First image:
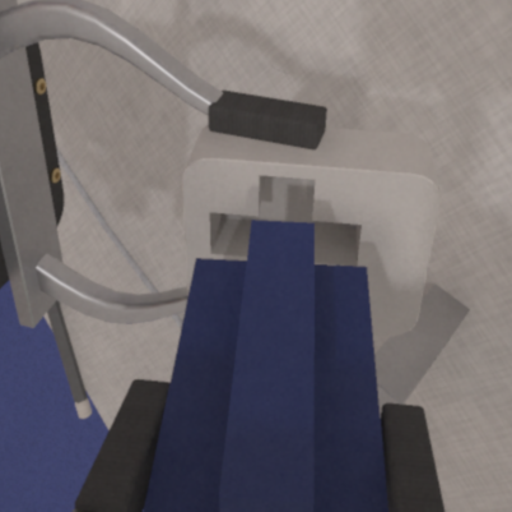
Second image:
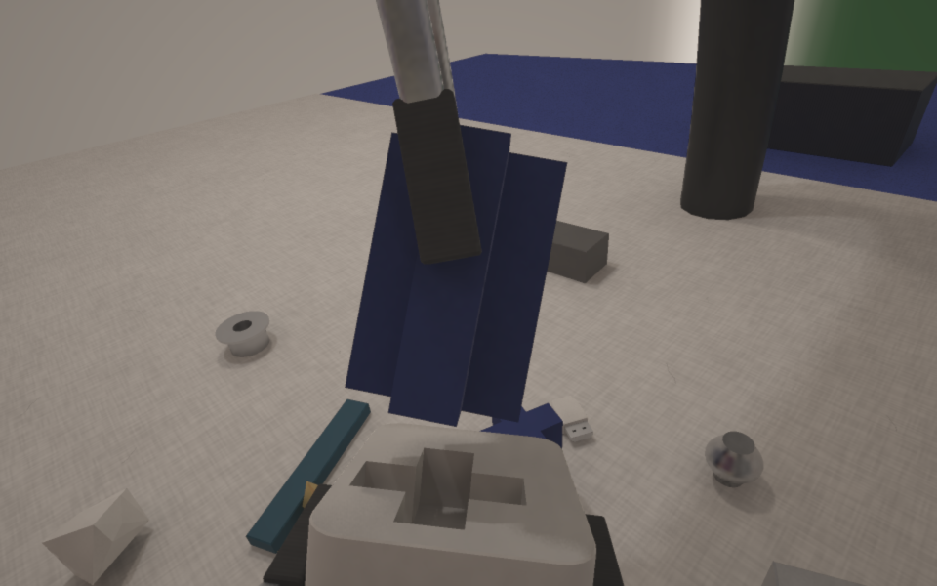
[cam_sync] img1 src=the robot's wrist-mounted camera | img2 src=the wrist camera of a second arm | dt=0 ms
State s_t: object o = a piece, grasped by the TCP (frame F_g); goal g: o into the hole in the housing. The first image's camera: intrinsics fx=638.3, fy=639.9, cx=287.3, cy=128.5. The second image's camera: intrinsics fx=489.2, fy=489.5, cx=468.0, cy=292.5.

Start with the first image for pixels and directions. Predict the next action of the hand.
Swing the piece's tail end 3 deg to the left and 5 deg nearer to the camera, pivoting on its leading end. Move the piece 3.1 mm further from the camera. Then guide it straight in.
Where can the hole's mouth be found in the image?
(284, 239)
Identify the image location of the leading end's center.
(280, 282)
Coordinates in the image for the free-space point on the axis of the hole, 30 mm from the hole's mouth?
(272, 330)
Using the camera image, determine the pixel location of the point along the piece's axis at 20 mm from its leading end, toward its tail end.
(276, 359)
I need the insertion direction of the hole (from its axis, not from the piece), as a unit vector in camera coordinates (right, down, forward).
[0.08, -0.49, 0.87]
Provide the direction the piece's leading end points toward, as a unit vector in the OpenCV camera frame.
[0.04, -0.58, 0.82]
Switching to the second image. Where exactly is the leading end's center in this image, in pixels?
(434, 398)
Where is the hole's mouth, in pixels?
(440, 481)
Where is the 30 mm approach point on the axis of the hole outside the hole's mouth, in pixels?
(451, 350)
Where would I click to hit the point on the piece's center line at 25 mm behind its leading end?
(454, 289)
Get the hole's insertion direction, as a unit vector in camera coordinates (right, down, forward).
[-0.09, 0.99, 0.06]
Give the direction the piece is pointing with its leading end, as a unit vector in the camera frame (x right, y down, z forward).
[-0.18, 0.98, 0.01]
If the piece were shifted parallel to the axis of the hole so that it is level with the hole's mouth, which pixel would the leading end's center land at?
(427, 479)
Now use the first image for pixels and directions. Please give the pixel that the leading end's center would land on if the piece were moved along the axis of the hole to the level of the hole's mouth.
(287, 230)
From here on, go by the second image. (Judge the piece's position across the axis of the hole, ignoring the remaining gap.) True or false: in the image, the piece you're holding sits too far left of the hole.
True
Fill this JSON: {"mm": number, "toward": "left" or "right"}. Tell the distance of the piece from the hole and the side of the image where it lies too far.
{"mm": 3.0, "toward": "left"}
